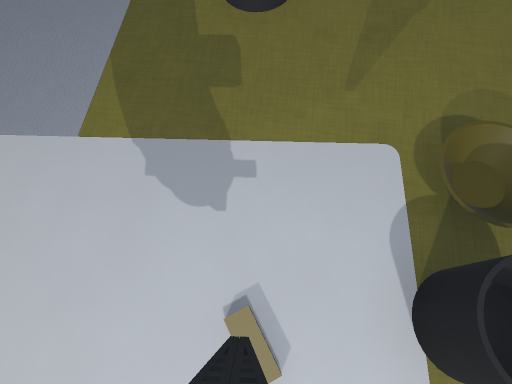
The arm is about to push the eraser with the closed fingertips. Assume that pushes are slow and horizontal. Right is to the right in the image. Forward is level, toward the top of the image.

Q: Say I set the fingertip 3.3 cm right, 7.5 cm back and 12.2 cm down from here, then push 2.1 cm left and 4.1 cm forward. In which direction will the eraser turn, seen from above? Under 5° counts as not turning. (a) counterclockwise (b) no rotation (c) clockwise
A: b
